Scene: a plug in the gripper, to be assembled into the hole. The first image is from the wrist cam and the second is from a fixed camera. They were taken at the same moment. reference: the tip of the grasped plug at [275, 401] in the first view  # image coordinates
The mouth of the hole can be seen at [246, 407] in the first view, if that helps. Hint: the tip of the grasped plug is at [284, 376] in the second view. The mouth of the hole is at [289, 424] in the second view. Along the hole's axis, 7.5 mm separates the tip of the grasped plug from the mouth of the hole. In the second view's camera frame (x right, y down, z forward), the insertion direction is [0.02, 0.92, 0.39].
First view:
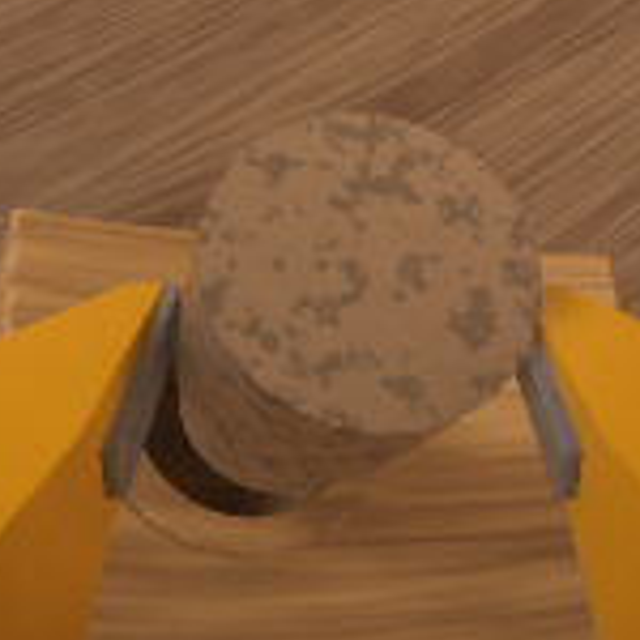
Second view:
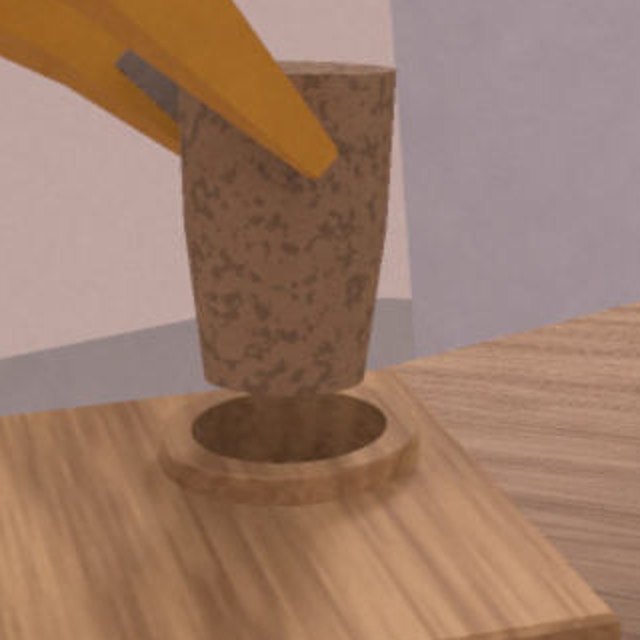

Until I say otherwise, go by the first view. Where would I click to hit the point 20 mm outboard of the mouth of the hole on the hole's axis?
[302, 372]
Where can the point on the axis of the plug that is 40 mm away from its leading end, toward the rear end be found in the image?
[373, 267]
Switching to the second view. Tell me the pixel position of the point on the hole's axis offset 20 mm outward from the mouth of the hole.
[283, 284]
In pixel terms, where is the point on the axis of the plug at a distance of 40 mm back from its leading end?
[286, 73]
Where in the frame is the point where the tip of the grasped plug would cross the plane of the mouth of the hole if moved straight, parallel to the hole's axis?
[286, 428]
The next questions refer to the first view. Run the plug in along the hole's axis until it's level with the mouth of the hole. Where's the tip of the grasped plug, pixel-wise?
[255, 413]
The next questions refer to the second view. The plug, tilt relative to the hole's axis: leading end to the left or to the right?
Left
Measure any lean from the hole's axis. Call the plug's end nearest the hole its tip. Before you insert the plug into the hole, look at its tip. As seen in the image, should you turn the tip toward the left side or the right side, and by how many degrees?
The right side, 3 degrees
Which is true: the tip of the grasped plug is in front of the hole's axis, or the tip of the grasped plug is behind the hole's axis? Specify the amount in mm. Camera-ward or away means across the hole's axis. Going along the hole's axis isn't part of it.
In front, 1.2 mm
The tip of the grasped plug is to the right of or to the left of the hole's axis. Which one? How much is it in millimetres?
Left, 0.4 mm
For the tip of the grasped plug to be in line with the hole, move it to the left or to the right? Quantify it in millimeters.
Right, 0.4 mm
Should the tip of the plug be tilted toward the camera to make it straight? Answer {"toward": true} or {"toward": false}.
{"toward": false}
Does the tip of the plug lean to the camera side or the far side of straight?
It leans to the camera side, by 7°.
